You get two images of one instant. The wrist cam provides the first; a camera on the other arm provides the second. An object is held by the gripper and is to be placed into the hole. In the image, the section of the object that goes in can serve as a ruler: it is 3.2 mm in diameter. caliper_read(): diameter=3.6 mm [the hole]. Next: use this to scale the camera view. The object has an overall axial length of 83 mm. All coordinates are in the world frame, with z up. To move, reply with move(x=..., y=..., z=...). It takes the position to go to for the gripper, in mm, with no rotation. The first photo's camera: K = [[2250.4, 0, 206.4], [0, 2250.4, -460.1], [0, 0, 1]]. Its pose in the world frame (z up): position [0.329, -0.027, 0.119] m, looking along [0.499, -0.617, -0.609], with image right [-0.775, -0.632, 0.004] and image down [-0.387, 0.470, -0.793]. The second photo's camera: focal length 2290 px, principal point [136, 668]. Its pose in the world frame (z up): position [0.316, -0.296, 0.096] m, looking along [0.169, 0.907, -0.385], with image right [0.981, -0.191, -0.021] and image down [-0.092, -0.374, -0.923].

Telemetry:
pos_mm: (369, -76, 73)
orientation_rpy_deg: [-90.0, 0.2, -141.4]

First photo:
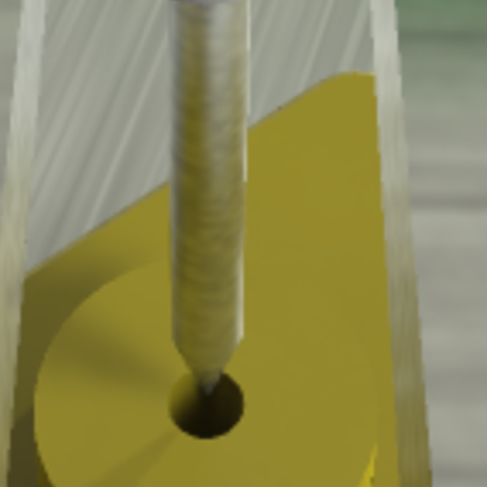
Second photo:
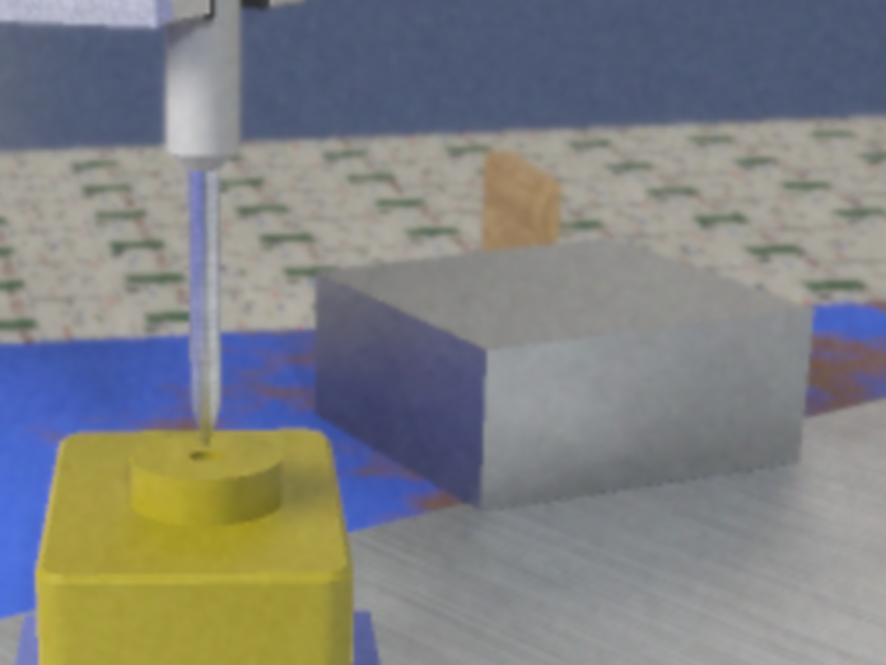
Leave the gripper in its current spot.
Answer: move(x=369, y=-76, z=73)

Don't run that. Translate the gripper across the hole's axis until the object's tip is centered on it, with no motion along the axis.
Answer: move(x=369, y=-76, z=73)

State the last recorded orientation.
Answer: [-90.0, 0.2, -141.4]
